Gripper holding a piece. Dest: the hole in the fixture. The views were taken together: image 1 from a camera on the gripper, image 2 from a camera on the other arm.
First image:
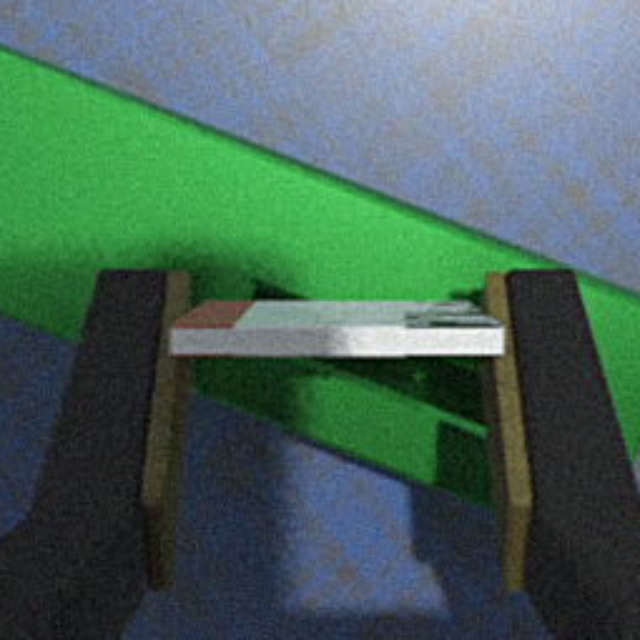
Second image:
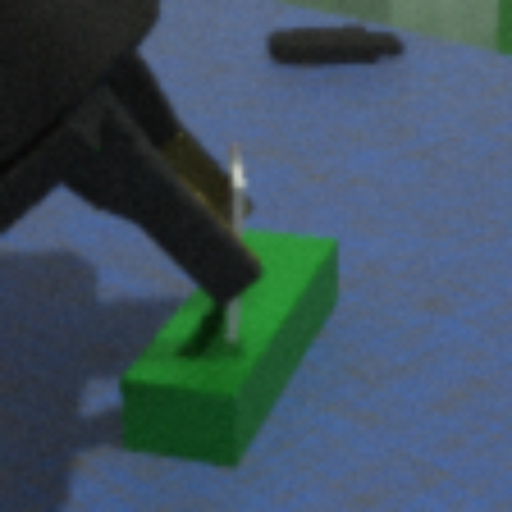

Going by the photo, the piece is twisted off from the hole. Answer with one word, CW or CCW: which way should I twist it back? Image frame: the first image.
CW
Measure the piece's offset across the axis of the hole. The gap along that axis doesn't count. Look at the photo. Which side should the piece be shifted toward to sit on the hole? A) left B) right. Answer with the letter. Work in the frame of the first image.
B
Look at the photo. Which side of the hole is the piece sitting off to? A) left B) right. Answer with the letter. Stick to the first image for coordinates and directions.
A
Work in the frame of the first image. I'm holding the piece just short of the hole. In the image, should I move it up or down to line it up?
down
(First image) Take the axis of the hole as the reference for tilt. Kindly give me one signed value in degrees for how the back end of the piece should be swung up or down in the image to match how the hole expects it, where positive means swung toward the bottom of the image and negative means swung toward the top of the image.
+4°
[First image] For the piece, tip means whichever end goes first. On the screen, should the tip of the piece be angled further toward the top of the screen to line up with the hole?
Yes
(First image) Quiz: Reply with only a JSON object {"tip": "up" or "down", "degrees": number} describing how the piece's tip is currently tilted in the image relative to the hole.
{"tip": "down", "degrees": 4}
